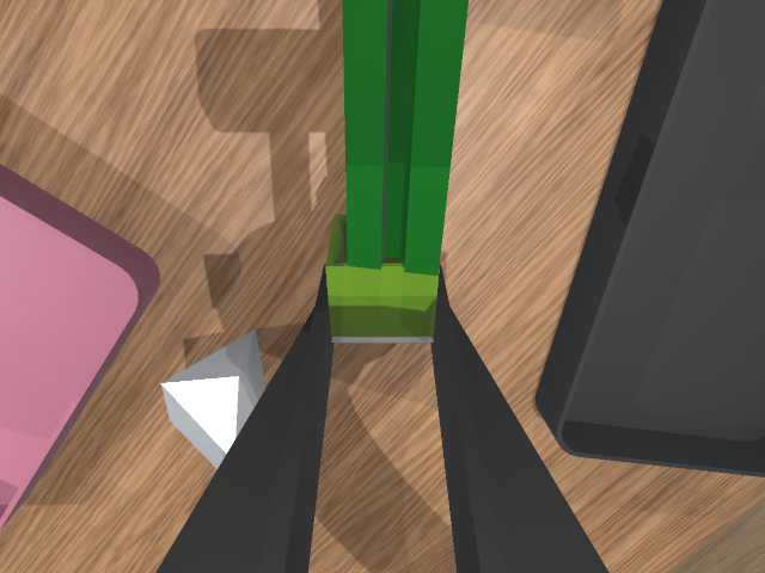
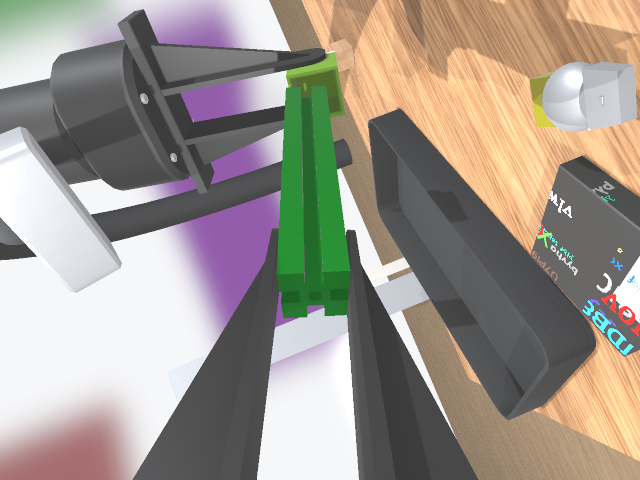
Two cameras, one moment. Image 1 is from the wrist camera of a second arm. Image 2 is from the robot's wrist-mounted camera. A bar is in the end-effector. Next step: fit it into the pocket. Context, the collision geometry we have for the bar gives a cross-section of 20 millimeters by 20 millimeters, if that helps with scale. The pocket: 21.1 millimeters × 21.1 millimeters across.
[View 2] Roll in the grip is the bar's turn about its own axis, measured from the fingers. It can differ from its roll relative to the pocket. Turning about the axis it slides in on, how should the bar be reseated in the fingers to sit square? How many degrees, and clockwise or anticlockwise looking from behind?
3 degrees clockwise
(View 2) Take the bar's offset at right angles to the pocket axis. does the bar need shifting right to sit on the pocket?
yes
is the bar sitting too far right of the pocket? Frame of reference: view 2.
no
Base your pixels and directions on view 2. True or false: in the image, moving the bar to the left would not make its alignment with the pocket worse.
False
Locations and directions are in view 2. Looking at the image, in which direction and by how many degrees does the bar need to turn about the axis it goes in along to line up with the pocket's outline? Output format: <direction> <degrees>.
counterclockwise 9
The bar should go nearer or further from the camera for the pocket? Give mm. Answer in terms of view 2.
Nearer, 4.8 mm.
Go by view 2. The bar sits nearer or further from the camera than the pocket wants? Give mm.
Further, 4.8 mm.
